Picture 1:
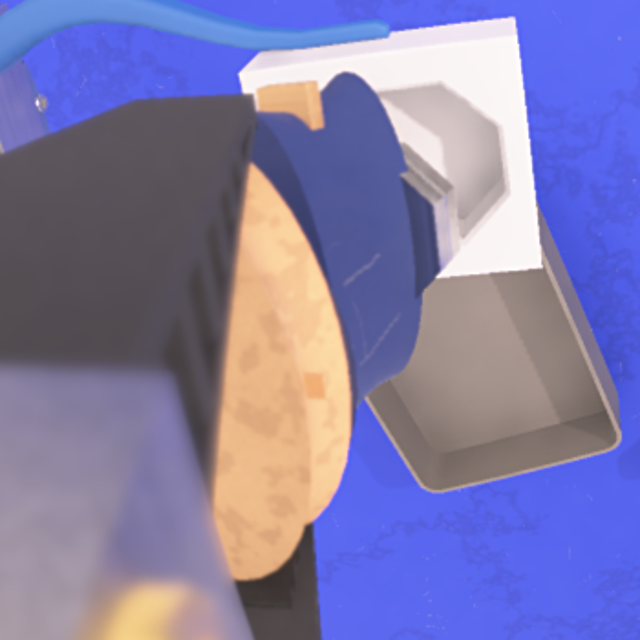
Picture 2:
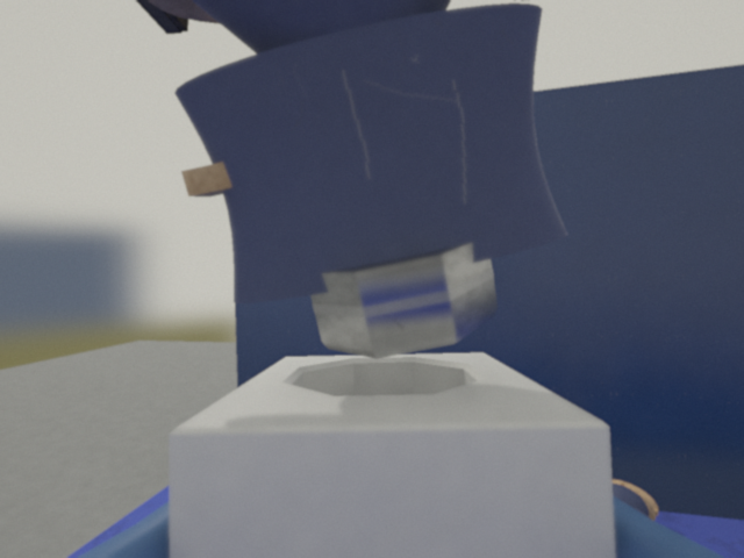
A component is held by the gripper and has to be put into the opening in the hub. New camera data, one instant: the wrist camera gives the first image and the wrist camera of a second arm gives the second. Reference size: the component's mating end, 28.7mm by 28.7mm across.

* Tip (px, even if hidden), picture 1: (387, 216)
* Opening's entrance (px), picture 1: (417, 170)
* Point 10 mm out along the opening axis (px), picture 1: (412, 192)
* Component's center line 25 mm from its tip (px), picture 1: (329, 262)
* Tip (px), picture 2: (407, 322)
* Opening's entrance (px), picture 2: (383, 372)
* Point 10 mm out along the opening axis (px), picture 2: (381, 319)
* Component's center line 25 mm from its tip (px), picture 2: (379, 178)
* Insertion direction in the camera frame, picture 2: [0.03, 1.00, -0.04]
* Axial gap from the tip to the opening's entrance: 9.6 mm
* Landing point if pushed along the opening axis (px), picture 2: (409, 377)
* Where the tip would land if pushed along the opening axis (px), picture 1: (393, 194)
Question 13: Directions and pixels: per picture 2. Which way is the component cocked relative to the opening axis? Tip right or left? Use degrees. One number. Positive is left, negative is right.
-10
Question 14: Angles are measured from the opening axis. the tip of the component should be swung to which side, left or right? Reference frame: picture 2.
left
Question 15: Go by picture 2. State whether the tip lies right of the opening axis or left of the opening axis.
Right
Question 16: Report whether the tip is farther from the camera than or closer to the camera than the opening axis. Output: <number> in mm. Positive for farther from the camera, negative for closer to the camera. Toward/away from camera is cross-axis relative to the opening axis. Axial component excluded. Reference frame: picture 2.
-5.5
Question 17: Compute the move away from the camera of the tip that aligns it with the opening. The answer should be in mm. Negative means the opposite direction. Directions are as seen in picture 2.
5.5
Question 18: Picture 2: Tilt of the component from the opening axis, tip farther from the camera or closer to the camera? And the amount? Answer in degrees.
14° farther
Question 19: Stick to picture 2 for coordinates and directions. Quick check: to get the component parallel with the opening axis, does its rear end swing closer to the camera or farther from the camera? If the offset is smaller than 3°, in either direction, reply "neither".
Farther
